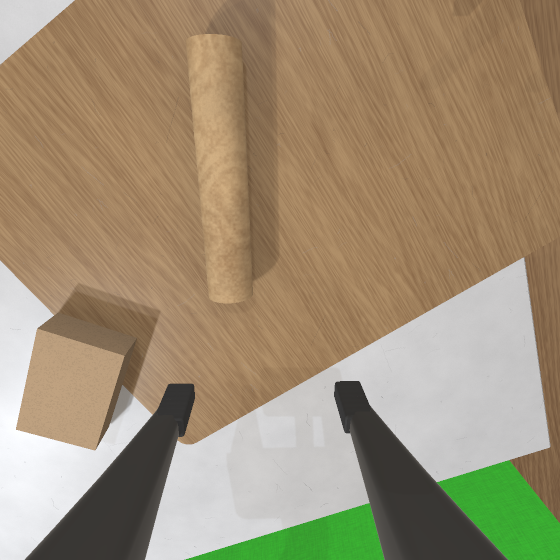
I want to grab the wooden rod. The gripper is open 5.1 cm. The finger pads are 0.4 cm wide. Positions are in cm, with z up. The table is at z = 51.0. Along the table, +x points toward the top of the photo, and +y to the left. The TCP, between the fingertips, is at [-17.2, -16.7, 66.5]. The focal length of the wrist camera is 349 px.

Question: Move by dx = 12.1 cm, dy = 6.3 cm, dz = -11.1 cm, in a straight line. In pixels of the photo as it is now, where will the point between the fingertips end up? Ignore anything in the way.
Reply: [145, 77]

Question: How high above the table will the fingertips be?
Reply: 4.4 cm

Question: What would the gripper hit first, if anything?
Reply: Nothing
